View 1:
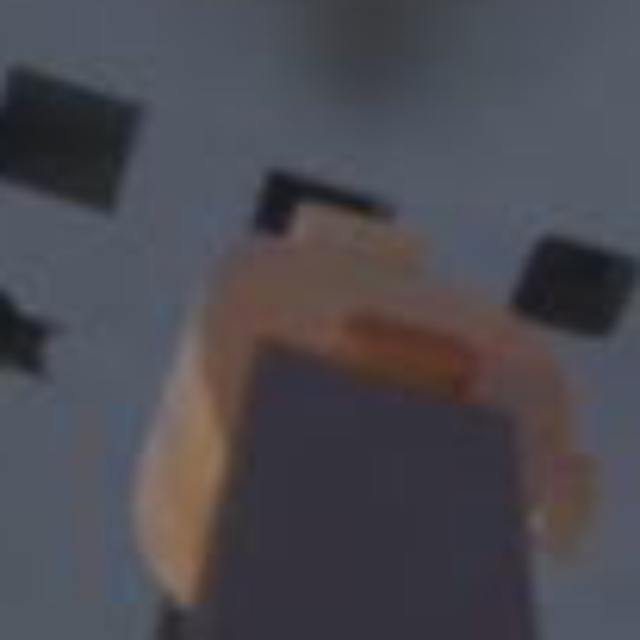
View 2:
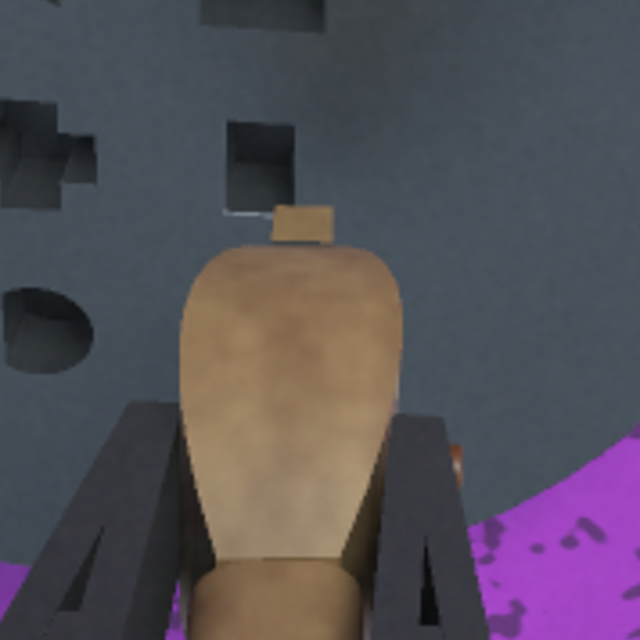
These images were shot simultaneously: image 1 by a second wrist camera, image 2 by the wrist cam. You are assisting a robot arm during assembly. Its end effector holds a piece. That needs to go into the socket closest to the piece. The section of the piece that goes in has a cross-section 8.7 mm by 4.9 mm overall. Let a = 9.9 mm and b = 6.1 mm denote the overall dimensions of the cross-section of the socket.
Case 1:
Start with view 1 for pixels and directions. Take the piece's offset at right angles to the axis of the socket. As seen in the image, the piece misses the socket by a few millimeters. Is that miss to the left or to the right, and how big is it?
To the right, 2.2 mm
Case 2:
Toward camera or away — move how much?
4.5 mm away from the camera.
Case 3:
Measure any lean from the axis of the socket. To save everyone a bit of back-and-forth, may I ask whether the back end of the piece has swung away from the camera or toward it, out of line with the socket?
Toward
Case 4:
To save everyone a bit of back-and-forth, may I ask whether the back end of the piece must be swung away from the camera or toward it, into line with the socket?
Away
